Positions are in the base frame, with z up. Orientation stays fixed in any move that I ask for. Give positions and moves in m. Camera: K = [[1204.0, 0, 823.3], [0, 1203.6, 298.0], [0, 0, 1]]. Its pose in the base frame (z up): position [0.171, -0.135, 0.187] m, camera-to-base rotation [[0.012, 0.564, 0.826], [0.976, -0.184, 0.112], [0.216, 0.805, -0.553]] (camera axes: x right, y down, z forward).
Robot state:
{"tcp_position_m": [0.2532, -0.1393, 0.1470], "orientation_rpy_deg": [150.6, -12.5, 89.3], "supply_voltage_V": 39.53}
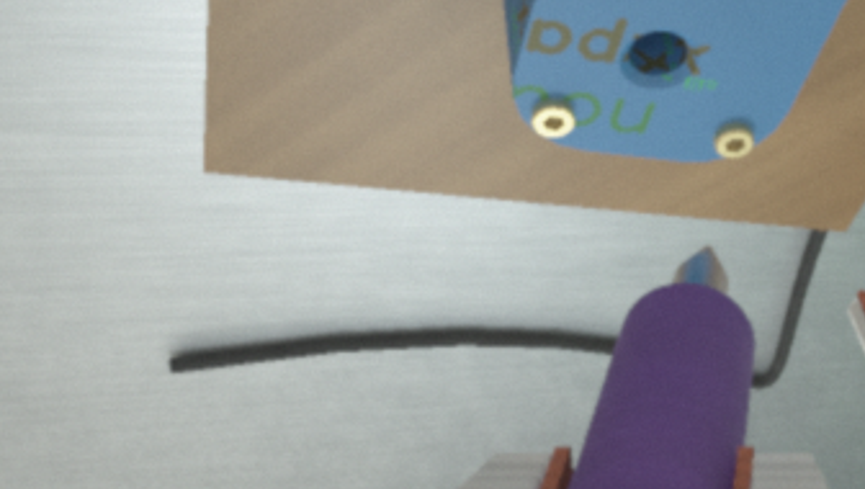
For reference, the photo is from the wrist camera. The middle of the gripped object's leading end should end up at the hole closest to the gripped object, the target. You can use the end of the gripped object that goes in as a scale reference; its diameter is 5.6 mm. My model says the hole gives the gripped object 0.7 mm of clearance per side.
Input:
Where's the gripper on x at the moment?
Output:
0.2532
